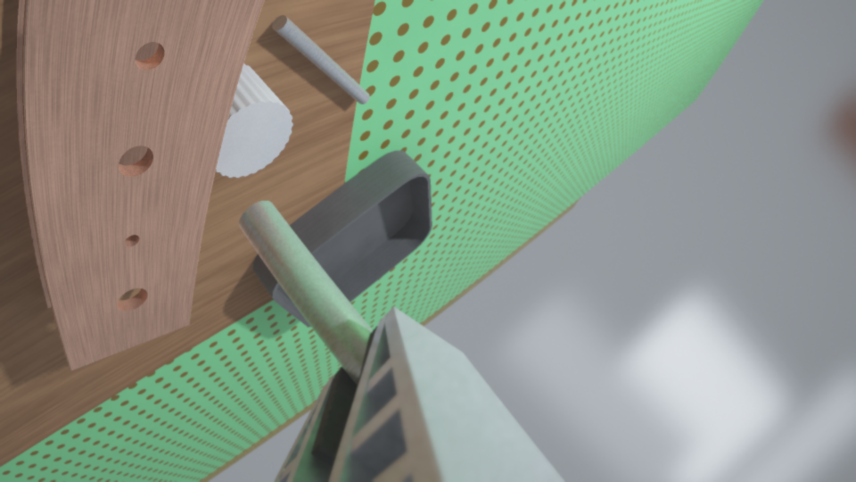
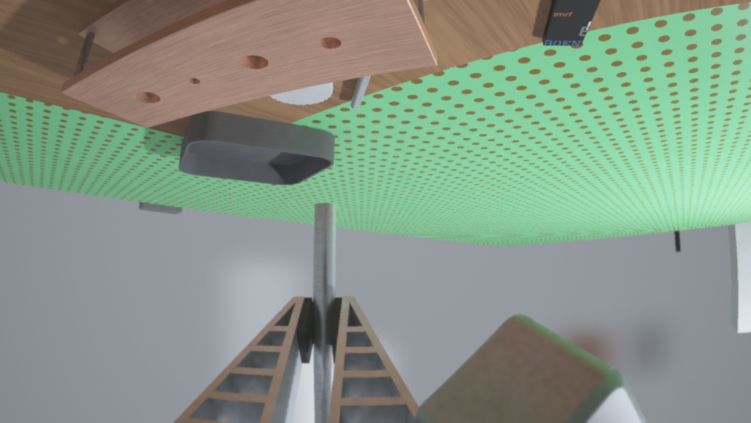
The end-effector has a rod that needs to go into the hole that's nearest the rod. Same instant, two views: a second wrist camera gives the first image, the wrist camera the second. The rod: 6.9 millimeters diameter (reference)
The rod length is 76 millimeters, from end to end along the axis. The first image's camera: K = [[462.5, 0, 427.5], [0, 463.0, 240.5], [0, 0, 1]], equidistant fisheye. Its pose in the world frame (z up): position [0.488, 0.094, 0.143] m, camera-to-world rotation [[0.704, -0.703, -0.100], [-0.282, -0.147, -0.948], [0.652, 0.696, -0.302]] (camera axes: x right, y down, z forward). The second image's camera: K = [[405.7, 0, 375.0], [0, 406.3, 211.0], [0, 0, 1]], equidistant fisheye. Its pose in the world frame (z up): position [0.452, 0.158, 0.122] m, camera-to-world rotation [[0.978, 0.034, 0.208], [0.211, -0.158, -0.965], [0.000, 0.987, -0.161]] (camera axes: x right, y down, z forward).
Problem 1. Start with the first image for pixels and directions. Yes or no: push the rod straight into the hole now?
Yes. It's lined up and straight, so slide it straight in.
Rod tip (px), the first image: (256, 216)
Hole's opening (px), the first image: (149, 56)
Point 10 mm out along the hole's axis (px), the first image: (161, 75)
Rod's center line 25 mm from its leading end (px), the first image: (342, 329)
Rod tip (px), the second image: (325, 204)
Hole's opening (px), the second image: (330, 43)
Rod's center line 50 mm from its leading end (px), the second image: (324, 363)
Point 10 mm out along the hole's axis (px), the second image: (329, 66)
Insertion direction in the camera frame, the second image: [0.00, -0.99, 0.16]
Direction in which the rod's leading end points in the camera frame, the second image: [0.00, -0.99, 0.16]
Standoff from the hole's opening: 59.0 mm
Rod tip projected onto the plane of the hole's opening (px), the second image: (331, 43)
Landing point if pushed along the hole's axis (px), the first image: (151, 54)
